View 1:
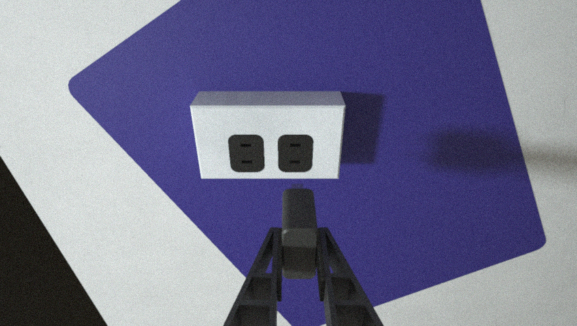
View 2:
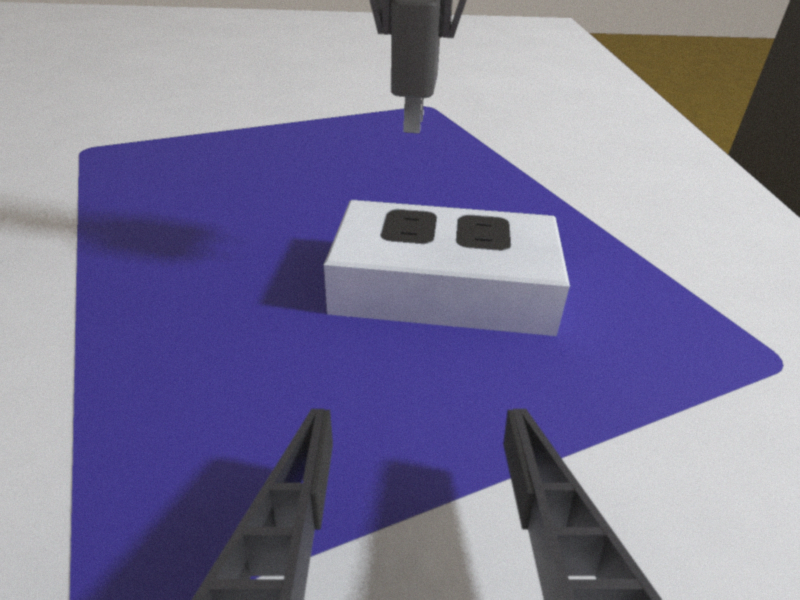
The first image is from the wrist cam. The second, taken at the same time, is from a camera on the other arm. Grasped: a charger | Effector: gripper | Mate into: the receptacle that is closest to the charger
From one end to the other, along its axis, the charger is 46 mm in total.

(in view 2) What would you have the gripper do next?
It's lined up and straight, so slide it straight in.
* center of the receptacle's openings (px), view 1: (295,154)
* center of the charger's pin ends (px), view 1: (297,193)
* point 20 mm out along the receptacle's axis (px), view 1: (296,170)
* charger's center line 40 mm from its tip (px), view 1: (299,246)
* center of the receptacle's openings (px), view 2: (409,225)
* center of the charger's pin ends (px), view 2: (413,126)
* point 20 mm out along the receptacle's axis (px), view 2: (411,183)
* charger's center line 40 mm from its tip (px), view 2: (417,14)
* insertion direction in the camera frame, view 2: [-0.03, 0.79, 0.61]
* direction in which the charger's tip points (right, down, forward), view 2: [-0.03, 0.79, 0.61]
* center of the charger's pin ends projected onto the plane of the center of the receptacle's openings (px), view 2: (409,225)
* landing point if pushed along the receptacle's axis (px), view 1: (295,154)
